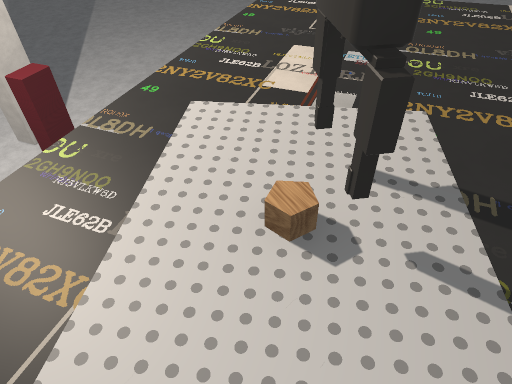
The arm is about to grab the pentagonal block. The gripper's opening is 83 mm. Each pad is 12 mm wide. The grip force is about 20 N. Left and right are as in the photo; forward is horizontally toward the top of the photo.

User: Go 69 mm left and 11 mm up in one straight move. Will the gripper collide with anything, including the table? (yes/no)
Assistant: no
